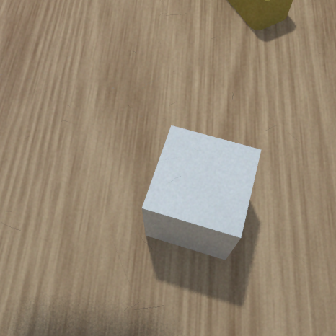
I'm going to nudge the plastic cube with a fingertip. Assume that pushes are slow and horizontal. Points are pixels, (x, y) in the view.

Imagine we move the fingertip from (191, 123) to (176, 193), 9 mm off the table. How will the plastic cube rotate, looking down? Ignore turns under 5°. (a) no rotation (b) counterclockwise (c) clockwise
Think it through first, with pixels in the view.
In the view, it goes mostly down.
The center of mass is at (199, 195). Projected to the push's height, it's at (197, 203).
The push's line passes left of the center of mass.
Pushing down, left of the center of mass, turns it counterclockwise.
Answer: b
